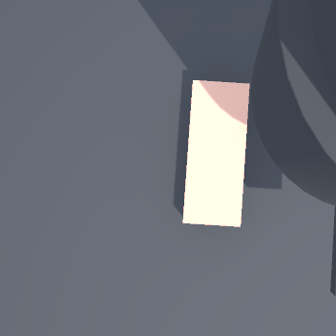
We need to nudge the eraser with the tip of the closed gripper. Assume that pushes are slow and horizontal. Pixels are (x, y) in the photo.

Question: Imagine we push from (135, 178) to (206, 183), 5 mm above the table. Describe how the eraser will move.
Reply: It slides, and turns counterclockwise by about 20° (seen from above).
